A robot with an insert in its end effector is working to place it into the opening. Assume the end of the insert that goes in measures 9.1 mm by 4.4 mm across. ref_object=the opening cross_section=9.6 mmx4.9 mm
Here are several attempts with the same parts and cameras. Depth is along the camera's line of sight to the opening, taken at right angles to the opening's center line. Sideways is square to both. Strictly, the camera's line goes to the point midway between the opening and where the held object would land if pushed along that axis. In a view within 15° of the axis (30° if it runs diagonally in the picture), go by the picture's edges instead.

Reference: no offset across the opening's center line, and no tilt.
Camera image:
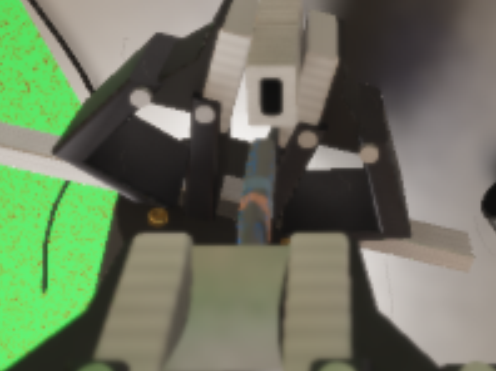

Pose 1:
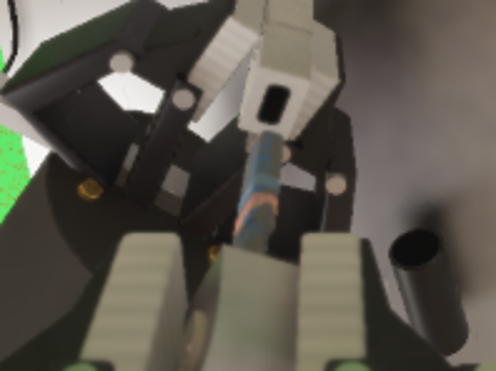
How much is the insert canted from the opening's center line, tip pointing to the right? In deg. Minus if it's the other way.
0
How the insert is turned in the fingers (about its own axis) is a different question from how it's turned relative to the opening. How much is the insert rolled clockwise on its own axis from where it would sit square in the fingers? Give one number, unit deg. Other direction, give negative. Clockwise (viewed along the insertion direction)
23
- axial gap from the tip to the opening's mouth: 9 mm

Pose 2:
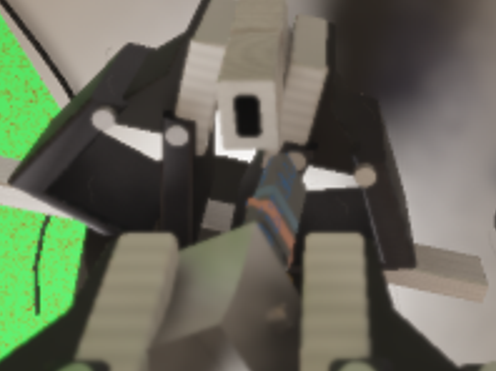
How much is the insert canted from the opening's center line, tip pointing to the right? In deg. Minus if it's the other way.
9
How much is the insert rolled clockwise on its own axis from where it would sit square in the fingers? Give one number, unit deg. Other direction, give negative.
-28
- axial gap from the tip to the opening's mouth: 2 mm

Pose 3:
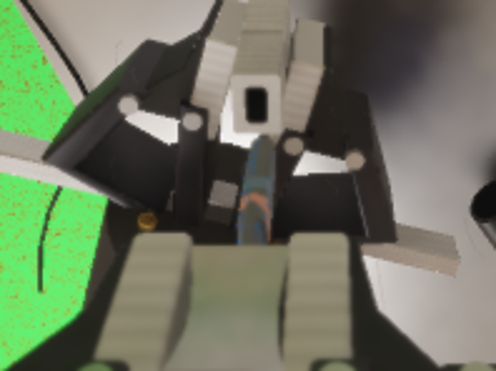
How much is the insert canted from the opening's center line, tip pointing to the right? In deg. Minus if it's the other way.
0
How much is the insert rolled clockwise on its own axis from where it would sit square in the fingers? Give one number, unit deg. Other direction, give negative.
0
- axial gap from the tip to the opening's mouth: 18 mm

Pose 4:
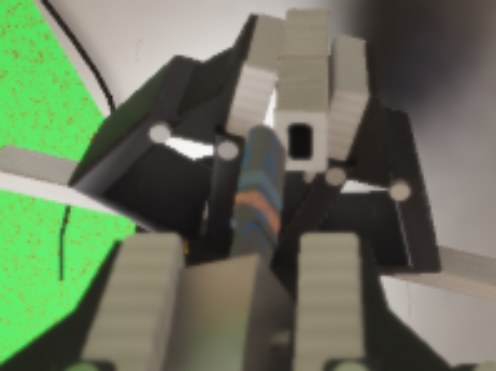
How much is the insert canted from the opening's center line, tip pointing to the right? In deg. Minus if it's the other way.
1
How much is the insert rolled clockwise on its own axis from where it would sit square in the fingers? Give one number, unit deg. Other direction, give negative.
-21
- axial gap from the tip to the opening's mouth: 8 mm

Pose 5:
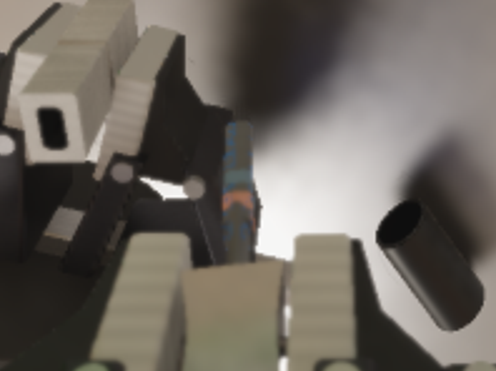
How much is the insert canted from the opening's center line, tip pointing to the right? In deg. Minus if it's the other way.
-10
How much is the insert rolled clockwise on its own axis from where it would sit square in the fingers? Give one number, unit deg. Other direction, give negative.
1
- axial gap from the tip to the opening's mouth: 3 mm

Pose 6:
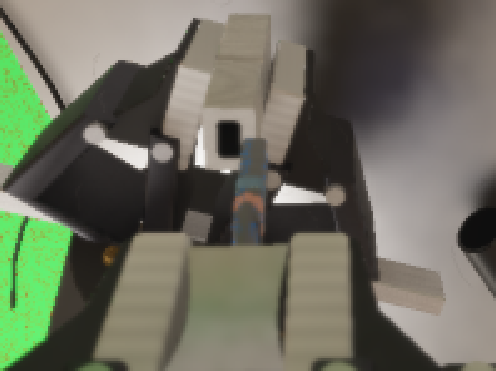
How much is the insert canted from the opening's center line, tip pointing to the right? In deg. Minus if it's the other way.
-2
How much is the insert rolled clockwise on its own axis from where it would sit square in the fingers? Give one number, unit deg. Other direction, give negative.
0
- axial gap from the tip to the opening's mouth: 8 mm
